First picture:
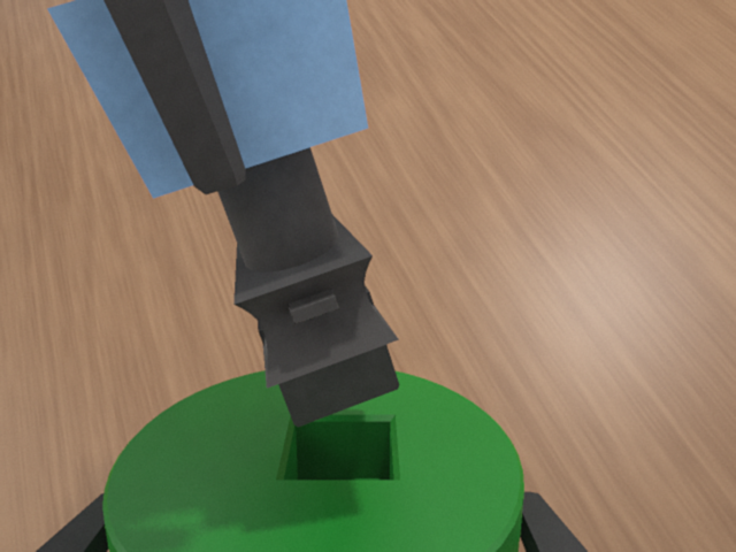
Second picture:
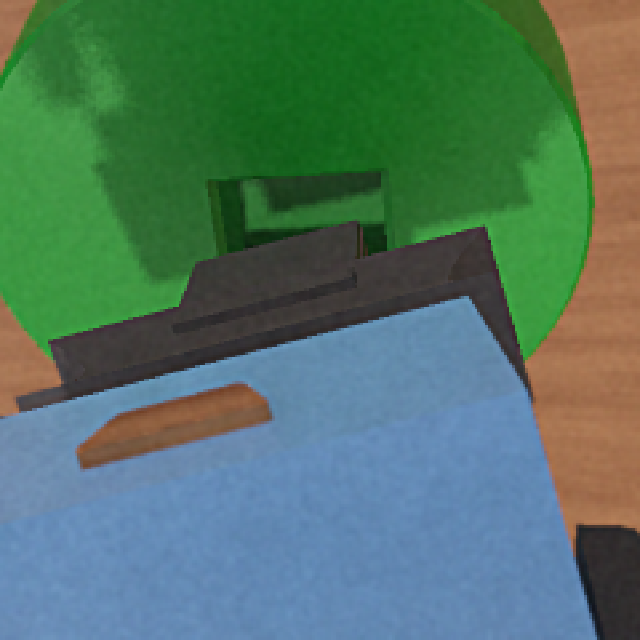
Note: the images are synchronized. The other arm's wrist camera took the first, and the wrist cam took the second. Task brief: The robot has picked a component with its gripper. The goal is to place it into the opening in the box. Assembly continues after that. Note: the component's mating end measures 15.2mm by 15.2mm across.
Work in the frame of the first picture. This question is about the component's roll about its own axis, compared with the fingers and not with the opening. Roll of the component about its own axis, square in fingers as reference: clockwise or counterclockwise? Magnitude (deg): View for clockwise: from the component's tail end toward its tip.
17° counterclockwise
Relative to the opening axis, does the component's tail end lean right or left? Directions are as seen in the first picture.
left
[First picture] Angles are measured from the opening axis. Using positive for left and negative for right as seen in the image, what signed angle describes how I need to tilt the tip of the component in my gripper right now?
17°
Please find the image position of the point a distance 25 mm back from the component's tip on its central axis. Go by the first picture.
(284, 227)
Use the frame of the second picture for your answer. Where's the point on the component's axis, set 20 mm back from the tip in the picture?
(283, 416)
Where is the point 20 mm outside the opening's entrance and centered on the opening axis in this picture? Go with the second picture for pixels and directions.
(294, 392)
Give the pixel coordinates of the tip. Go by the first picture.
(340, 386)
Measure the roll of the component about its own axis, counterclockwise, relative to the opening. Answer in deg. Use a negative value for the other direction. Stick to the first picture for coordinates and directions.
12
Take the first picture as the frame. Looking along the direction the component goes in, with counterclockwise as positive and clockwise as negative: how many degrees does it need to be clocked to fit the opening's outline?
-12°
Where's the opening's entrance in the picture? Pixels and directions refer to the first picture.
(340, 444)
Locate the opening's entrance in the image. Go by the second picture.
(305, 248)
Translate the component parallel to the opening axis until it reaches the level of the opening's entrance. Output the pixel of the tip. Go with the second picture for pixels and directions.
(306, 249)
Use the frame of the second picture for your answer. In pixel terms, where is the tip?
(301, 315)
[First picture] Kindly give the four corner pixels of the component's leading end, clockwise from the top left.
(290, 383), (376, 352), (398, 389), (298, 427)
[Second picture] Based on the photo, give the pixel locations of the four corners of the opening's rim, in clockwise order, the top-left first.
(215, 186), (380, 176), (391, 308), (235, 316)
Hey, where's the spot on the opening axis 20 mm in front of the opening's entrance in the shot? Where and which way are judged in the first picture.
(338, 322)
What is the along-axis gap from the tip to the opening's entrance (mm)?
9.8
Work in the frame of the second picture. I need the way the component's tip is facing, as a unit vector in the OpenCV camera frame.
[0.02, -0.18, 0.98]
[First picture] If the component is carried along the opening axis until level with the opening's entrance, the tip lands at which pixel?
(341, 444)
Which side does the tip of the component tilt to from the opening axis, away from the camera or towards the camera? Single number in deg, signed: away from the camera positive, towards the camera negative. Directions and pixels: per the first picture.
-2
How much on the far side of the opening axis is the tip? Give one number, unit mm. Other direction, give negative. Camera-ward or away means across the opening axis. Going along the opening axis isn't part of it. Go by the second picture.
0.1
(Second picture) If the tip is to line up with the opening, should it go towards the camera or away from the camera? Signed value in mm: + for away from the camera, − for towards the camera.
-0.1
